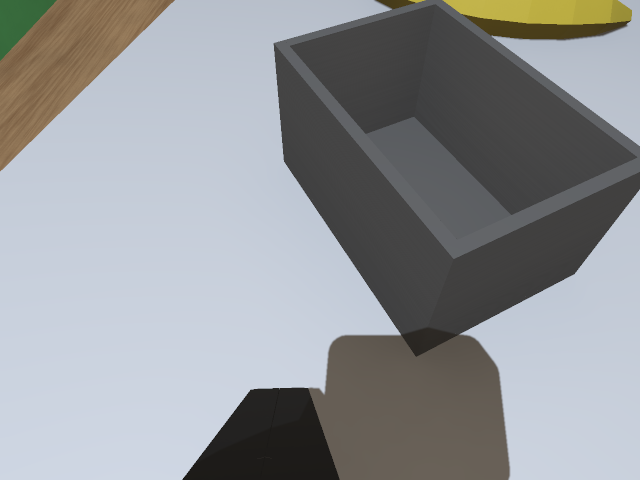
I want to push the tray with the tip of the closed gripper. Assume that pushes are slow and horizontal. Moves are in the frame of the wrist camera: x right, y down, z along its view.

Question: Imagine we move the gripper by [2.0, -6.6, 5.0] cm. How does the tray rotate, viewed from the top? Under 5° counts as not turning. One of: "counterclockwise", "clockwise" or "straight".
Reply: clockwise

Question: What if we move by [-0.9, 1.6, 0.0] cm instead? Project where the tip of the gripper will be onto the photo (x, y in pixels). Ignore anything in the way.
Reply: [246, 454]

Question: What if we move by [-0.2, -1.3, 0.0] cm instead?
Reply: [271, 345]
